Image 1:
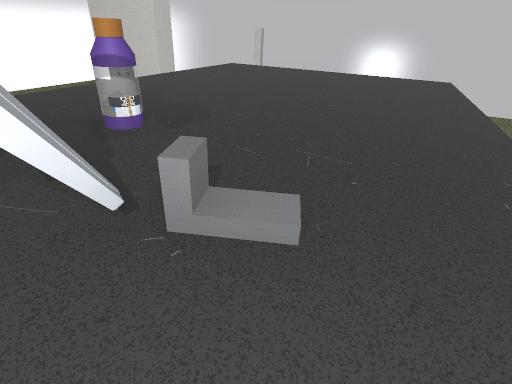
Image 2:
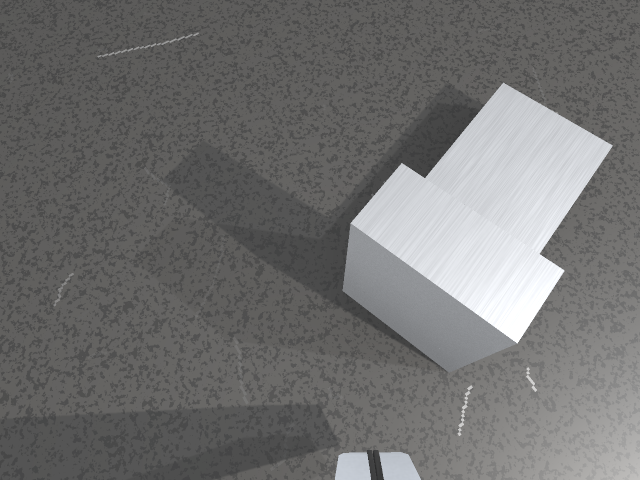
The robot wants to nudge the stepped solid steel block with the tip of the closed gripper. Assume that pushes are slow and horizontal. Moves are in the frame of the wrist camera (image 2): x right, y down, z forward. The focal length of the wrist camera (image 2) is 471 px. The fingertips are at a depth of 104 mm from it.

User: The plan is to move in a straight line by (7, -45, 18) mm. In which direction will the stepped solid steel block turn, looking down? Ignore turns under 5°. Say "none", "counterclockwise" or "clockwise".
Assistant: clockwise
